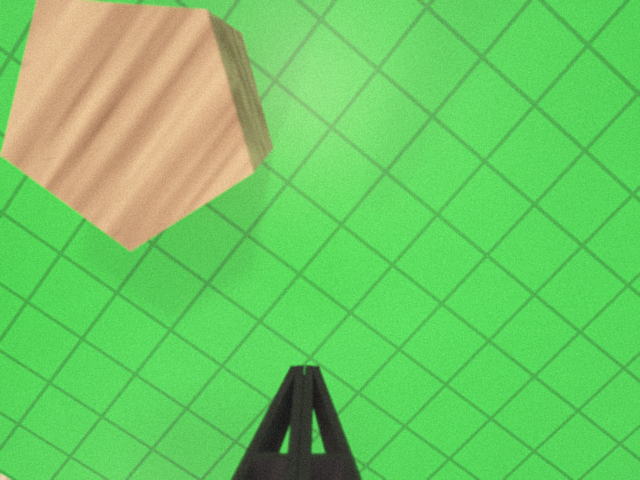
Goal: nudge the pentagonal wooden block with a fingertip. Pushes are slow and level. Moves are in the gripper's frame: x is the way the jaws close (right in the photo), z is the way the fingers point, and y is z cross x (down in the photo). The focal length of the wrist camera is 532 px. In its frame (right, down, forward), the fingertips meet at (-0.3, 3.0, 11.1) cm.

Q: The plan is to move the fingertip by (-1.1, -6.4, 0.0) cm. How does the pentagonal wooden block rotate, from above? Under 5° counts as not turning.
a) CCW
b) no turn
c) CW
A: a

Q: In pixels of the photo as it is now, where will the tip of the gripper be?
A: (242, 63)

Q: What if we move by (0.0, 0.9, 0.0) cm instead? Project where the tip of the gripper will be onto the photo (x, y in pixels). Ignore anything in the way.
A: (305, 420)
